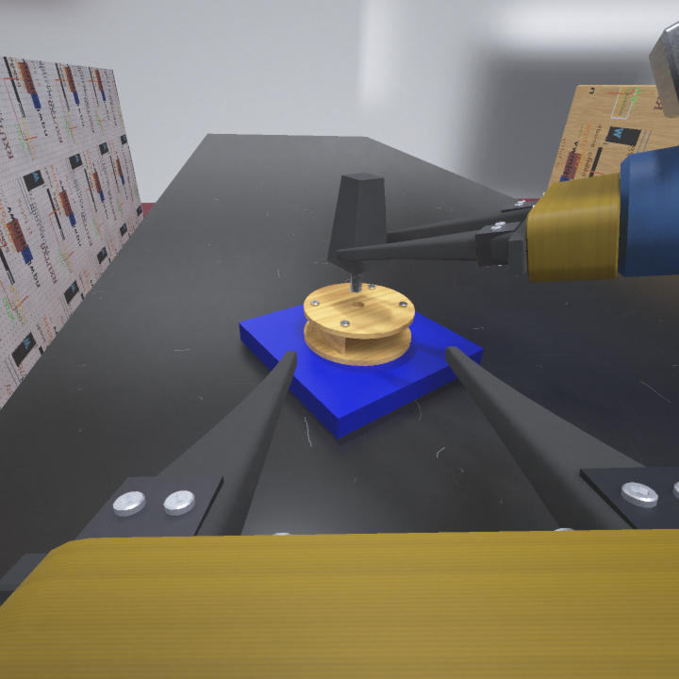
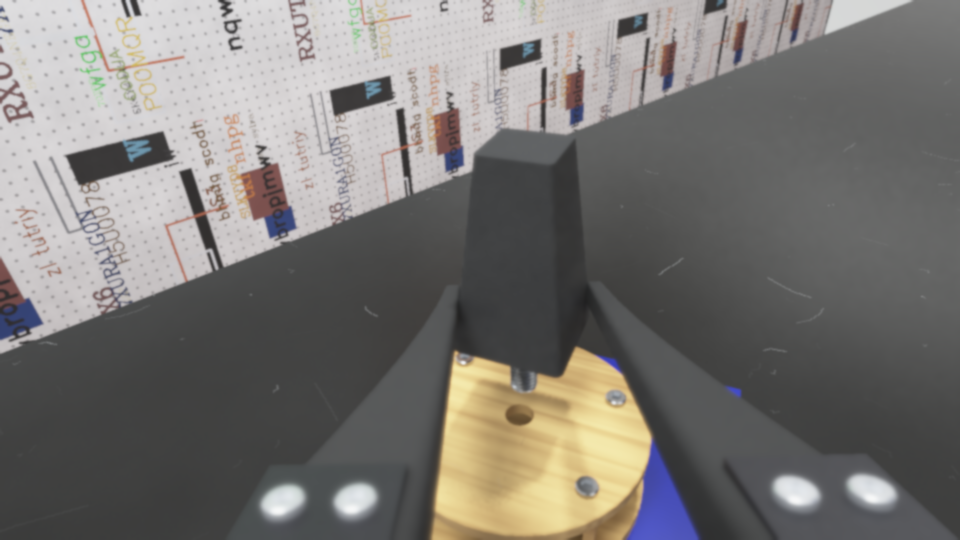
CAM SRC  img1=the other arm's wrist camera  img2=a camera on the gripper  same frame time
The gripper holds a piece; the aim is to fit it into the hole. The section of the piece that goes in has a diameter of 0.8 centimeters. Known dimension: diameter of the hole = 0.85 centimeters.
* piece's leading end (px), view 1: (355, 290)
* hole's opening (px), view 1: (358, 304)
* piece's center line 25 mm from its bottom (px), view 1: (357, 255)
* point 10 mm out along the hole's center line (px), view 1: (359, 291)
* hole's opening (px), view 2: (519, 414)
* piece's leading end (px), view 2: (523, 384)
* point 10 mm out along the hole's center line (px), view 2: (519, 389)
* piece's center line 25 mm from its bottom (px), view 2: (524, 315)
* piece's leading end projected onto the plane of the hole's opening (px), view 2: (523, 406)
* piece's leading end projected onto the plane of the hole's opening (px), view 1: (355, 302)
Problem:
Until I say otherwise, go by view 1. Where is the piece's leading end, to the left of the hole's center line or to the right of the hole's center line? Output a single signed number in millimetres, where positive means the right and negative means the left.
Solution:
-2
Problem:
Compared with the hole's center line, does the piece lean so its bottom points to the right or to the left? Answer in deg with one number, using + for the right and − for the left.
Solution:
-0.1
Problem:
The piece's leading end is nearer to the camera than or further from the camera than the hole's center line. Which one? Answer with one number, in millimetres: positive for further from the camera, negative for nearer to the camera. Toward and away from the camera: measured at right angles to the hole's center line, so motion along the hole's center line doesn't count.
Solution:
3
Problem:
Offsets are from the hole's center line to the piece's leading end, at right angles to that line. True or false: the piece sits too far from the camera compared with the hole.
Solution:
True
